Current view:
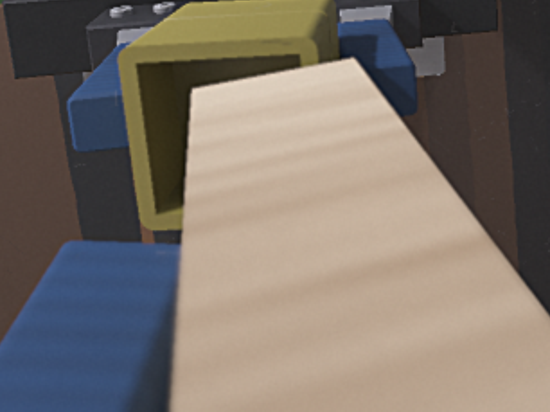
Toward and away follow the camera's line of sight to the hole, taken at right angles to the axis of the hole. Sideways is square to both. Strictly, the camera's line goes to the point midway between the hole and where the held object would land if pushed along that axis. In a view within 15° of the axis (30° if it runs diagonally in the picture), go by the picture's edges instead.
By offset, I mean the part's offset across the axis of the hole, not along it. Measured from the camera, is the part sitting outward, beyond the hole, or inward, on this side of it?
Inward
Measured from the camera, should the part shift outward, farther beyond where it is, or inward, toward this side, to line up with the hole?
Outward
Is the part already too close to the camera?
Yes
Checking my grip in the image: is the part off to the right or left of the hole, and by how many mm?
Right, 7.1 mm
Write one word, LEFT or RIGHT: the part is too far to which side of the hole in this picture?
RIGHT
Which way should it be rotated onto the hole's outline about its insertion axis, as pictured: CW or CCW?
CW
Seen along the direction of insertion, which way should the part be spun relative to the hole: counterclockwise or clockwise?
It should be spun clockwise.
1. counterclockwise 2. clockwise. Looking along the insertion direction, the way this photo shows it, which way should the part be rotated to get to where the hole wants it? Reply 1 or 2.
2
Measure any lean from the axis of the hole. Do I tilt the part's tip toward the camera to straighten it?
Yes.
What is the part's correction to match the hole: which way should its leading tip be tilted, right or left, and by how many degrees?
Right, 13 degrees
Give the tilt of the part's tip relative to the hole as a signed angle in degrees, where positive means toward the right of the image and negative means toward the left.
-13°
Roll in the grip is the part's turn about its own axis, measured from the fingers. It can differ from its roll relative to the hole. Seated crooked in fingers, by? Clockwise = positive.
-9°
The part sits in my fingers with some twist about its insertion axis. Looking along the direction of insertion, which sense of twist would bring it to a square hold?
Clockwise
